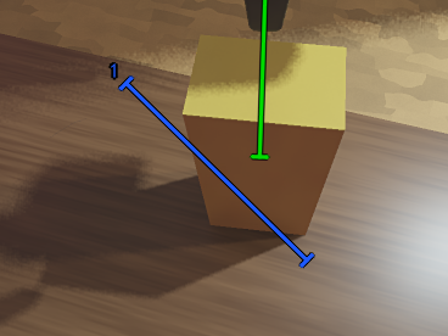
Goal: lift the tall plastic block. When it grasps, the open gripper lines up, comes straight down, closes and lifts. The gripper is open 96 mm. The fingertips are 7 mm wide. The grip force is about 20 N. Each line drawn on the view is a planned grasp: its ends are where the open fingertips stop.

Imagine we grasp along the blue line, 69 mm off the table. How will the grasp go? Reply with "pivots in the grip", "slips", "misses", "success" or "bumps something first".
slips
